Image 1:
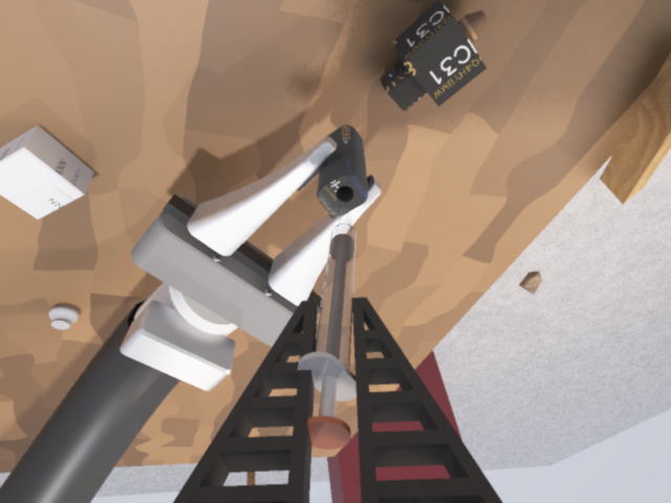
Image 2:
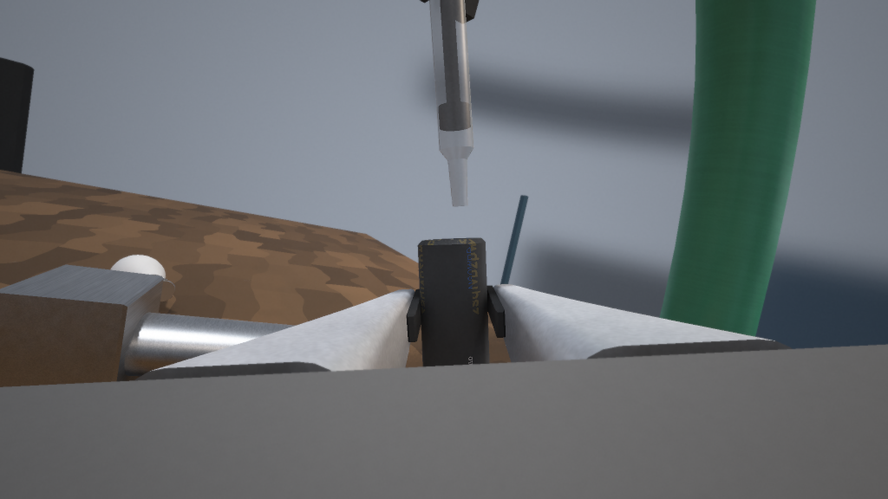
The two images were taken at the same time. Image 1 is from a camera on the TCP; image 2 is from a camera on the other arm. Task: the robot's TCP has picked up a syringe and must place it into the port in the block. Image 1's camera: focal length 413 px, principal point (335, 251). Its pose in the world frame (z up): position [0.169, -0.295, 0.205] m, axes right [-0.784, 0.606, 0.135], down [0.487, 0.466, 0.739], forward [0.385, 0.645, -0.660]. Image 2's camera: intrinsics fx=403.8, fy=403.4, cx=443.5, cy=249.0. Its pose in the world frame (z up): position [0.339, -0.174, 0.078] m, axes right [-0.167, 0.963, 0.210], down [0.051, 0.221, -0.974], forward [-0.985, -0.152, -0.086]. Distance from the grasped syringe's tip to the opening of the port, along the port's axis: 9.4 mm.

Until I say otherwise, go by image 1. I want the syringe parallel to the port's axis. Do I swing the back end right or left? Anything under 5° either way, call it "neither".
neither
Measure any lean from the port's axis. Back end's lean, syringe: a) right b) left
b
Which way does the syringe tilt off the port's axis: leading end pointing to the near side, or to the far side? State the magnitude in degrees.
0°
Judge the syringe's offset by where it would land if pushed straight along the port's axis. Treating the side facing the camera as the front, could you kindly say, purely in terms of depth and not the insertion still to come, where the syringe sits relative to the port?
Behind it
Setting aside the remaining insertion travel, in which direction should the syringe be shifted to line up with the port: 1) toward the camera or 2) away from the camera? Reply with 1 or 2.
1
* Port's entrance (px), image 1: (344, 194)
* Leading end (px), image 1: (345, 211)
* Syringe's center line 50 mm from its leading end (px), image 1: (337, 295)
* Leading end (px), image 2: (460, 206)
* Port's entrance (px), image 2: (452, 238)
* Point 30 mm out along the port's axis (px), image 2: (448, 135)
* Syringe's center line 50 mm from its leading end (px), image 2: (448, 24)
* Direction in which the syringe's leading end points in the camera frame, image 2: [0.07, 0.99, 0.08]
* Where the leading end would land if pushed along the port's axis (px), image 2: (461, 238)
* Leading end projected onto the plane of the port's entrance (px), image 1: (345, 200)
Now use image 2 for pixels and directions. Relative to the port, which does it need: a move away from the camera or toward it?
away
